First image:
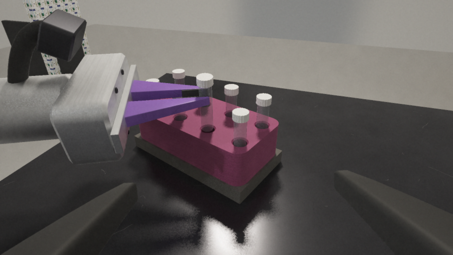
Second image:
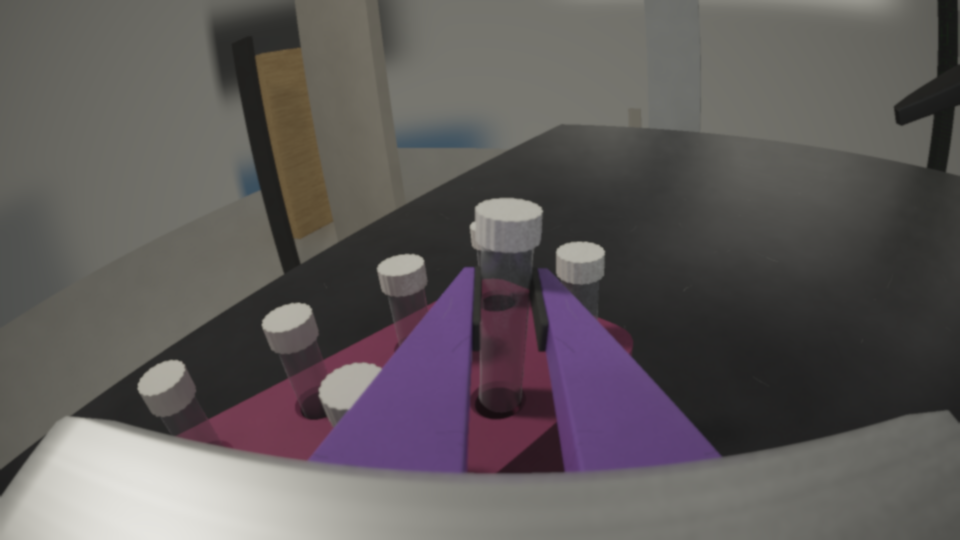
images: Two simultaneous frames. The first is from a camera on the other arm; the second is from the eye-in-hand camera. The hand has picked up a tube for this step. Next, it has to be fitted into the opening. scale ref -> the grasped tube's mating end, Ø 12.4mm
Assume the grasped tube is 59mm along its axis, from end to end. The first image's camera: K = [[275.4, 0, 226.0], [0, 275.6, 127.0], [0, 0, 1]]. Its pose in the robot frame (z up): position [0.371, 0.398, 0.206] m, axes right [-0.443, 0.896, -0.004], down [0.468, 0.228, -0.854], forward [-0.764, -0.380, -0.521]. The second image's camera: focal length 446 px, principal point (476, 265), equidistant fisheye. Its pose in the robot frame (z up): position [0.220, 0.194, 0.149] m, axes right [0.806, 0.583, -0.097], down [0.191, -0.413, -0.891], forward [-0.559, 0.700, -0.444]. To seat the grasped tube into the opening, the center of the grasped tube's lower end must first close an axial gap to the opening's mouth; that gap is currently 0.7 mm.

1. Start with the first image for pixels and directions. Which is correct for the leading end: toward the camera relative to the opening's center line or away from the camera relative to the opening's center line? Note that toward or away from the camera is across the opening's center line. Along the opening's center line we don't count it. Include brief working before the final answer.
The first image: leading end at (207, 128), opening at (207, 128)
The second image: leading end at (500, 398), opening at (497, 399)
Let g be the gap along the axis, d the offset away from the first image's camera, and s the offset to the right in the first image
s ≈ -0.5 mm
In the first image it looks 0.2 mm out along the axis: 0.85 g + 0.52 d = 0.2
In the second image it looks 0.8 mm across the axis (right is positive): -0.99 d + 0.11 s = 0.8
Solving: g = 0.8 mm, d = -0.9 mm
Answer: toward
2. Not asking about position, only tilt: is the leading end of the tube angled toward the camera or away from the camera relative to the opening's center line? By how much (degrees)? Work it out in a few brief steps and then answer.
If it were straight, the tube would be seen about 59° from end-on
It's seen about 53° from end-on
Its upper end leans 59 - 53 = 6° toward the camera, so its leading end points away from the camera
Answer: away, 6°
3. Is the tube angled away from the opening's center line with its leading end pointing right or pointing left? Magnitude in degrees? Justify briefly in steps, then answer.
Leading end at (207, 128)
50 mm back along its center line: (205, 85)
If it were straight, that would be at (205, 83)
The difference has a component of 0.3 px left
At about 1.07 px/mm, that's 0.3 / 1.07 = 0.3 mm
Its upper end leans asin(0.3 / 50) = 0° that way
Answer: 0°
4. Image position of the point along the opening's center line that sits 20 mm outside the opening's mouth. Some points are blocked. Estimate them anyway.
(207, 111)
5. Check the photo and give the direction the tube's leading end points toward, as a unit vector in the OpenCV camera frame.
[0.00, 0.79, 0.61]
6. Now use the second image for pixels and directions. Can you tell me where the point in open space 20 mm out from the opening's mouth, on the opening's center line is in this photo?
(492, 347)
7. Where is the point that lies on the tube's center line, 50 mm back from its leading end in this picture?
(507, 245)
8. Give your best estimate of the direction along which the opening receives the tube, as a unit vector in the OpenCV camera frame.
[0.10, 0.89, 0.44]
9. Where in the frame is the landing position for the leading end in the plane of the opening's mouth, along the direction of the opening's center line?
(500, 400)
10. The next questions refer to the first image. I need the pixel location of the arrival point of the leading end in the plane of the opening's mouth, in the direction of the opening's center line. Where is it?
(207, 129)
